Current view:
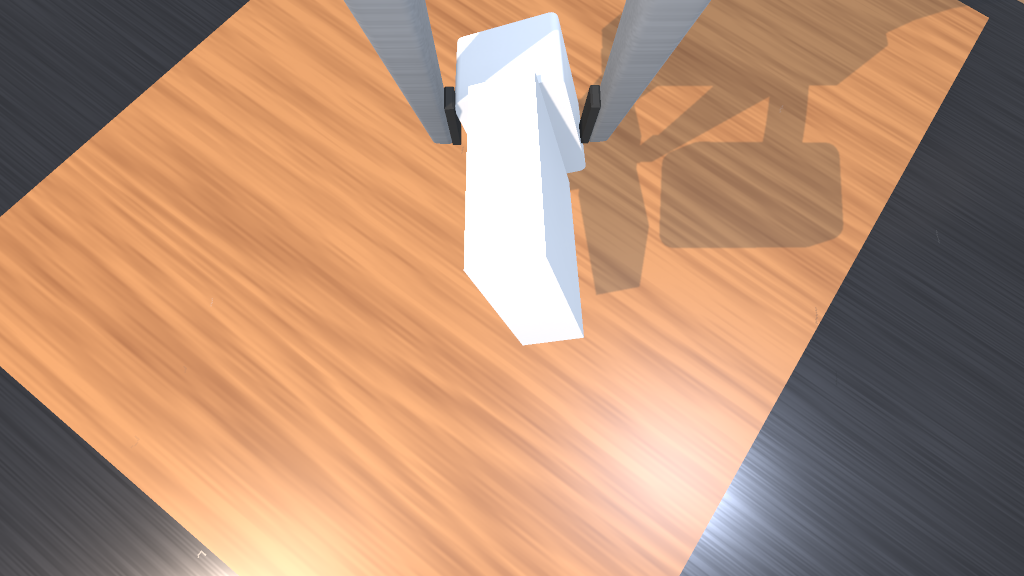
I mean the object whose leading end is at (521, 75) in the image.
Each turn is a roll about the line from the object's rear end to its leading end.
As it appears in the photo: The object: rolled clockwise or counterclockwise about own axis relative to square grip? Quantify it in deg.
17° counterclockwise

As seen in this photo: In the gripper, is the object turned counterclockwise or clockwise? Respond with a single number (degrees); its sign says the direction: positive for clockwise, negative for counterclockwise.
-17

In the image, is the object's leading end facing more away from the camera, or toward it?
Away
